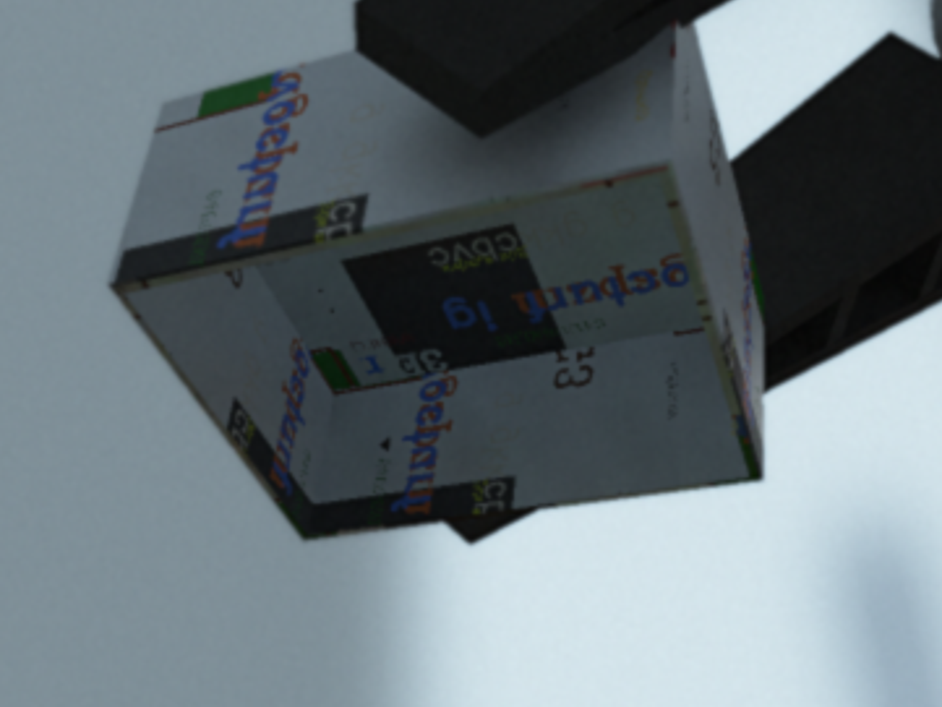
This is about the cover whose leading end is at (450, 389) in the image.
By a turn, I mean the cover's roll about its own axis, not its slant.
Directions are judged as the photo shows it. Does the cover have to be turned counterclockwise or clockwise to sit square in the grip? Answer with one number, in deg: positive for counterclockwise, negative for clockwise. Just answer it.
-20
